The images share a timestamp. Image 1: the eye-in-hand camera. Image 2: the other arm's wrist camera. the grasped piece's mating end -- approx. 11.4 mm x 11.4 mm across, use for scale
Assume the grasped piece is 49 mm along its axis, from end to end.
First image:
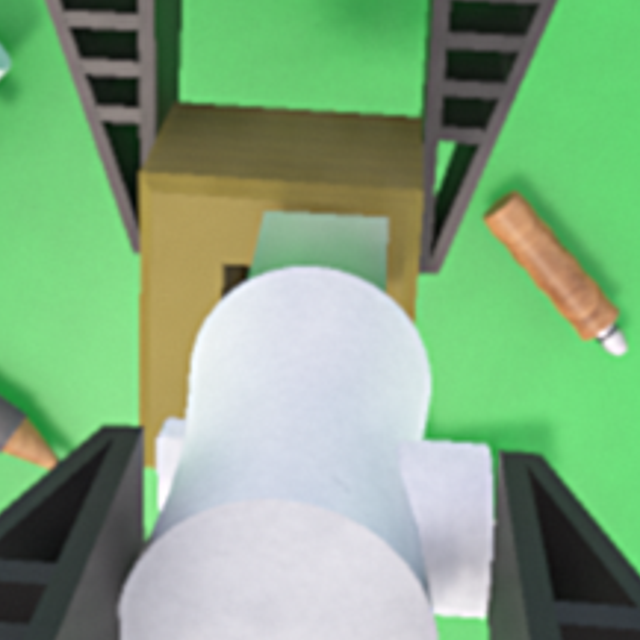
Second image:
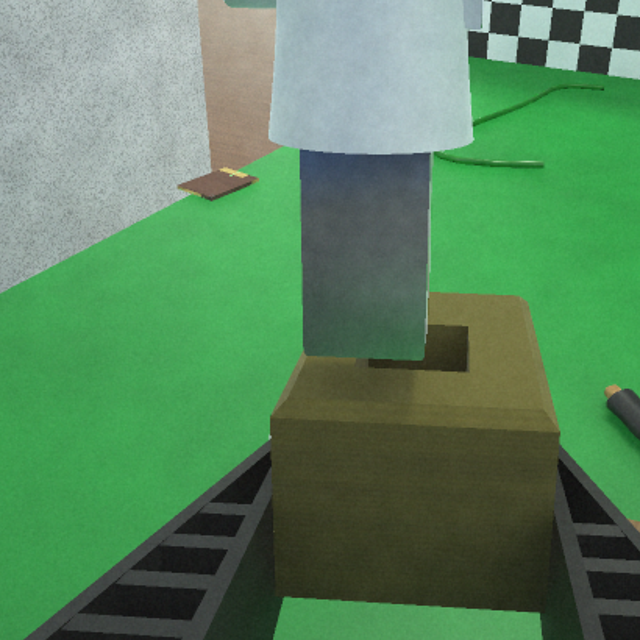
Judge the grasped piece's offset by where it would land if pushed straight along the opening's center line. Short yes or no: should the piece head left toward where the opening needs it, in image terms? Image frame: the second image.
No
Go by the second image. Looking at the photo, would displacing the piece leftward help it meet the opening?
No
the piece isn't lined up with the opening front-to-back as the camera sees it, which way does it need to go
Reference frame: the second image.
back, away from the camera
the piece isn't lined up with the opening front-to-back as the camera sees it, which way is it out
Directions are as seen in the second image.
forward, toward the camera
